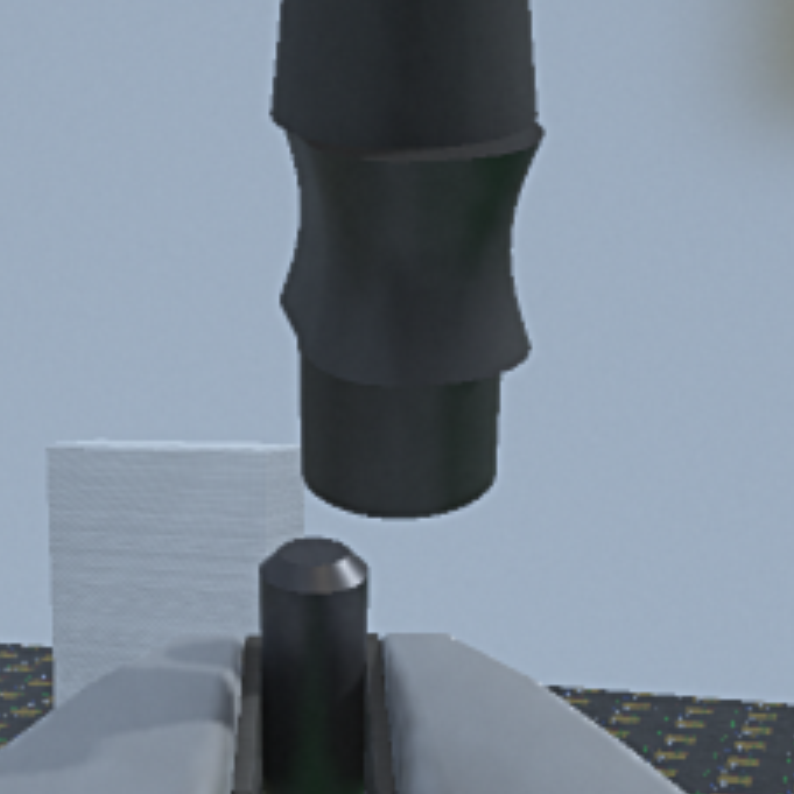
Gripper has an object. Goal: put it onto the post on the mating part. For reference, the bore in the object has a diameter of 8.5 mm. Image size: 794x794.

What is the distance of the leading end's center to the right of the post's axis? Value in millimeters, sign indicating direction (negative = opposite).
6
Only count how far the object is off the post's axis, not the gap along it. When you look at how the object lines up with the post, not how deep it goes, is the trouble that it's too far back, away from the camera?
No
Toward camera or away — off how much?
5 mm toward the camera.
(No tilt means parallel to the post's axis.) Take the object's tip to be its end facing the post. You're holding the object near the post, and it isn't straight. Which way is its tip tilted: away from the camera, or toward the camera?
away
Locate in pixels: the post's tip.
(314, 551)
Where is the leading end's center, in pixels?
(398, 475)
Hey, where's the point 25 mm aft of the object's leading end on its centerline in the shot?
(404, 75)
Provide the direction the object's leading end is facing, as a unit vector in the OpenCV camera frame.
[0.01, 0.83, 0.56]
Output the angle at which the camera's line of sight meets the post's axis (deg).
66.0°
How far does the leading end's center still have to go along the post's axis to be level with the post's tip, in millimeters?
8 mm
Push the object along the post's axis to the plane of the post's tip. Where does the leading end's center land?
(394, 582)
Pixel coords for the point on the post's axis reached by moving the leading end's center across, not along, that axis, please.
(314, 447)
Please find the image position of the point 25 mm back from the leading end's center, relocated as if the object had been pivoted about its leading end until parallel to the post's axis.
(411, 67)
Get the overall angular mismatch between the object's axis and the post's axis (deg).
6.0°
